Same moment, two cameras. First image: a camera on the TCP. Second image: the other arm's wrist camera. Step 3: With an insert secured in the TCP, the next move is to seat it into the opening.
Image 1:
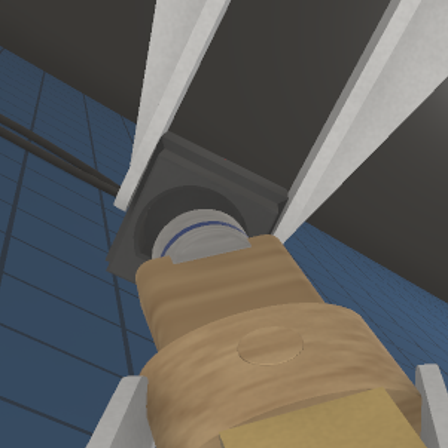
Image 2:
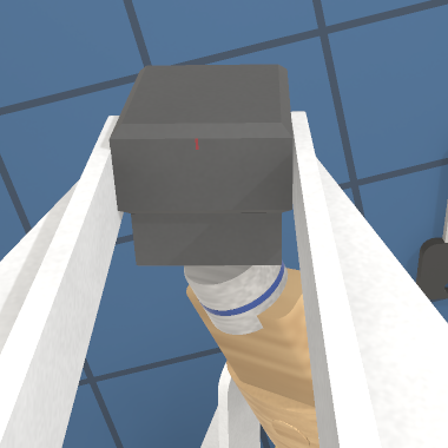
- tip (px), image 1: (199, 252)
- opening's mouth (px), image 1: (191, 242)
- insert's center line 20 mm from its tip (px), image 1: (232, 312)
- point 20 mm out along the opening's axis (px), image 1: (181, 271)
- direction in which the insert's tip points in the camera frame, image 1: [-0.34, -0.50, 0.80]
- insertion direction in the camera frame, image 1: [-0.06, -0.30, 0.95]
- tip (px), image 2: (225, 249)
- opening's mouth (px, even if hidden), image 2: (213, 225)
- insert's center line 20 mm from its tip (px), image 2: (269, 328)
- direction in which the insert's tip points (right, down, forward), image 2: [-0.38, -0.81, -0.44]
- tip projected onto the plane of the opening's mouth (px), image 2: (224, 225)
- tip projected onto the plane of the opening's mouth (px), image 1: (201, 245)
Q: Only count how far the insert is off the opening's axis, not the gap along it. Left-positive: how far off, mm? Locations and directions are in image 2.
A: -1.7 mm
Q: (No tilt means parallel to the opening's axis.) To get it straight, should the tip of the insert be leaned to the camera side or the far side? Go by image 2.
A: Lean it 3° to the far side.
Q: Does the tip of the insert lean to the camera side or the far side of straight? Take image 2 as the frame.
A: It leans to the camera side, by 3°.
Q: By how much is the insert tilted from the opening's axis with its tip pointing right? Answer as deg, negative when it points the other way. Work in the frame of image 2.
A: -22
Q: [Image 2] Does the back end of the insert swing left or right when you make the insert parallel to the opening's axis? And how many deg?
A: 22 deg left
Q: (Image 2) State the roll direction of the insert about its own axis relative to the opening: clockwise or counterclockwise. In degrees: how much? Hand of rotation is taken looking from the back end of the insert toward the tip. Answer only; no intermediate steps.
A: 34 deg counterclockwise
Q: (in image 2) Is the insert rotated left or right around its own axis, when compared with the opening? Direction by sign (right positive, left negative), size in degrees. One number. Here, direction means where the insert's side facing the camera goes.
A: -34
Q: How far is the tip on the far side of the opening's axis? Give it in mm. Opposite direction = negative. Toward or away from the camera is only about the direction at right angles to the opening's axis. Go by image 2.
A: -0.4
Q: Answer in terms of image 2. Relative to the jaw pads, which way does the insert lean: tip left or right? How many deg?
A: 20 deg left
